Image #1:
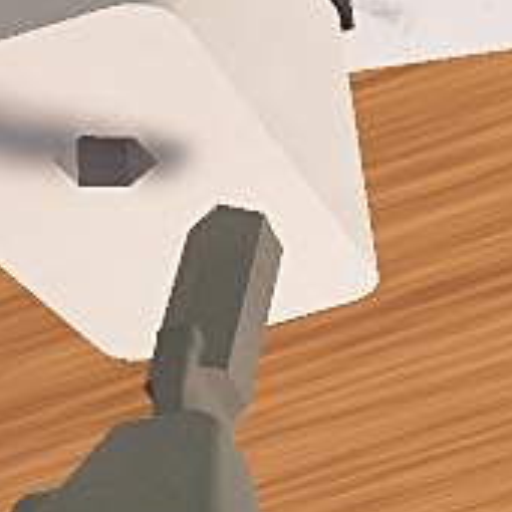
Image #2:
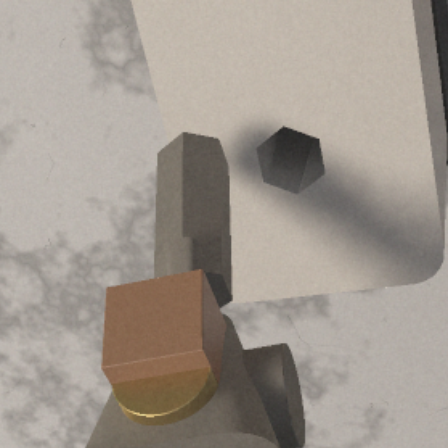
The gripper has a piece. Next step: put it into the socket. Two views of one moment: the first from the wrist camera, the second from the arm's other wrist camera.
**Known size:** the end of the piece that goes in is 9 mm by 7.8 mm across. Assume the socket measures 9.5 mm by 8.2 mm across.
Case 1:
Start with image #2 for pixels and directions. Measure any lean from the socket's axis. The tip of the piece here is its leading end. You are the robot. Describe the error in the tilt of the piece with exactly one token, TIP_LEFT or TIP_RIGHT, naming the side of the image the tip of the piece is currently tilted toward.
TIP_LEFT
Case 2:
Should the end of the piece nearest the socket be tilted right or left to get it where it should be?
right
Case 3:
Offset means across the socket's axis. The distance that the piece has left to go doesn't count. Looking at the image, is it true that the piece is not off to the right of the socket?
Yes
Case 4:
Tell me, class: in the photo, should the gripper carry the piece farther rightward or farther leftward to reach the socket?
It should carry it farther rightward.
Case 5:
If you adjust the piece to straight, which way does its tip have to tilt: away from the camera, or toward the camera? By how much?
Away from the camera, 15 degrees
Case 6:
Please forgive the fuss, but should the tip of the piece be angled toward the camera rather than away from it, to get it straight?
No
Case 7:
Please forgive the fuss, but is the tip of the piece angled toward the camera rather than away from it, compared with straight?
Yes
